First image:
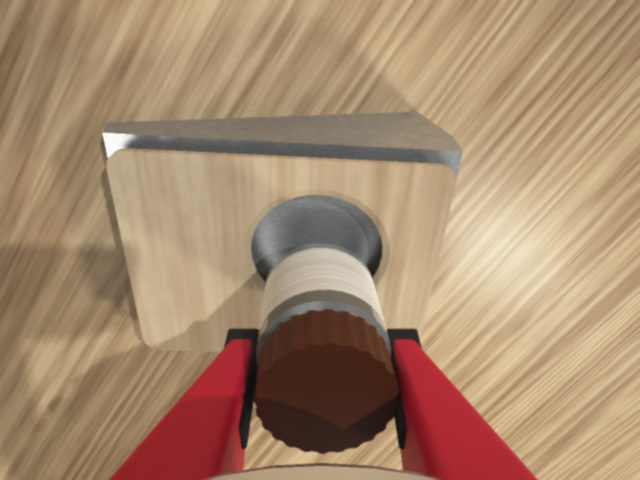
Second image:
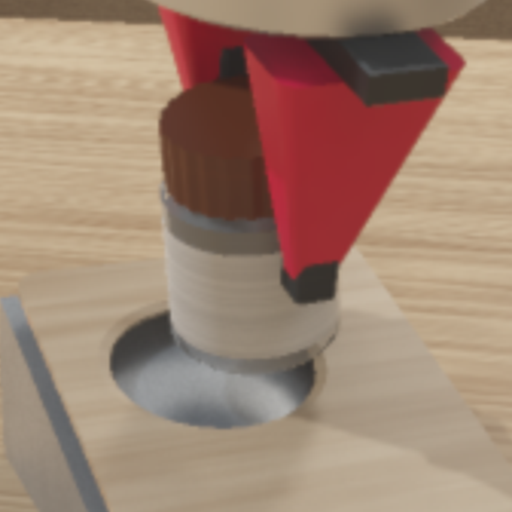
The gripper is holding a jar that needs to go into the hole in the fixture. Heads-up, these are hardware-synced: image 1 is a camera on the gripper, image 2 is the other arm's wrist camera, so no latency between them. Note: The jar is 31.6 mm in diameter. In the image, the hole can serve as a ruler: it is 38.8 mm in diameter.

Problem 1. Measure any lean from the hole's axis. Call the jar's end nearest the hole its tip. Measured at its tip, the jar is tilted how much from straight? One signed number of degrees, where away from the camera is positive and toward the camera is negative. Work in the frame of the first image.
+7.5°

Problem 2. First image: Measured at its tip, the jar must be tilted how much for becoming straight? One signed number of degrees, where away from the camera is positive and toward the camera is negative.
-7.5°

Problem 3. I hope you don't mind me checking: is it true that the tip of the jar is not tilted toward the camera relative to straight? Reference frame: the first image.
Yes

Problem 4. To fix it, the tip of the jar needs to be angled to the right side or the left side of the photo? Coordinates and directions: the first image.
It needs to be angled to the right side.

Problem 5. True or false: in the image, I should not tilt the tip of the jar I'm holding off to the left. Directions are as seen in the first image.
True

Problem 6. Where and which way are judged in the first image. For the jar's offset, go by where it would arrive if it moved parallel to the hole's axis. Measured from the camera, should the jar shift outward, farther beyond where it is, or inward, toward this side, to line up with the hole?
Inward

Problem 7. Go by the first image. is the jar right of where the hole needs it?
yes

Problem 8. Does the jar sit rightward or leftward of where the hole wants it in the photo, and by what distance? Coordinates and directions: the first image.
Rightward, 0.8 mm
